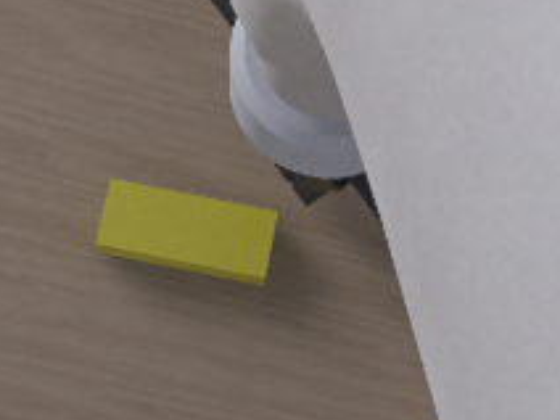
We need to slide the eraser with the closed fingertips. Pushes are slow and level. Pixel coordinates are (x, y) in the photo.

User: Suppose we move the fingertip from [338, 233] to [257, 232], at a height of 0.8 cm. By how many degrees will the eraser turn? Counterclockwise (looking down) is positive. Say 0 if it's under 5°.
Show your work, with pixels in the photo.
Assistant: In the photo, it goes mostly left.
The center of mass is at [187, 232].
The push's line passes through the center of mass.
Pushing left, through the center of mass, slides it with almost no turn.
Answer: 0
